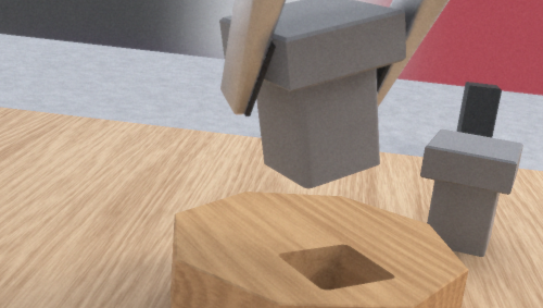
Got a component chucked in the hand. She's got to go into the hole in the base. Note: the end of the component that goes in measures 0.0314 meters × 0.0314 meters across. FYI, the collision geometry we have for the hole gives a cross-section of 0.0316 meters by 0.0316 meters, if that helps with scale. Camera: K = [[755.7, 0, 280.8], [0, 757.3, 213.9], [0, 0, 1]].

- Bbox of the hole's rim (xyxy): [275, 243, 398, 291]
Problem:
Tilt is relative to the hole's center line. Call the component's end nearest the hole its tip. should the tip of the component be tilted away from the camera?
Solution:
no
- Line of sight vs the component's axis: 67°
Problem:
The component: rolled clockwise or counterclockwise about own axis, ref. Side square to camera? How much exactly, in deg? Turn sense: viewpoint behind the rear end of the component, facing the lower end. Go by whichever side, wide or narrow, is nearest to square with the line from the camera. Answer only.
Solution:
31° counterclockwise
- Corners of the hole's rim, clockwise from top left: (275, 253), (346, 243), (398, 277), (323, 291)
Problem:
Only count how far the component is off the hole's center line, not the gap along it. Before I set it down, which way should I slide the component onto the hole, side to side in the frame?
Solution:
Right
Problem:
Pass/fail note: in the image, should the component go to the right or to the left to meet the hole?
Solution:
To the right
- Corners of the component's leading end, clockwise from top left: (261, 162), (332, 139), (383, 163), (307, 190)
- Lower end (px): (320, 163)
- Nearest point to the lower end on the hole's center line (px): (347, 176)
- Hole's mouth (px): (335, 265)
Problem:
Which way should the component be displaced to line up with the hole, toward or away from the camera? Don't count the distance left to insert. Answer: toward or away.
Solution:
toward
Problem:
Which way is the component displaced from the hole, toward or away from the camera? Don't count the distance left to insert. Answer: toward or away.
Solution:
away
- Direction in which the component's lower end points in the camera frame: [0.10, 0.89, 0.45]
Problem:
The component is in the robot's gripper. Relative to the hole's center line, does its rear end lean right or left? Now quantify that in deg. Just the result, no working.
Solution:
11° left
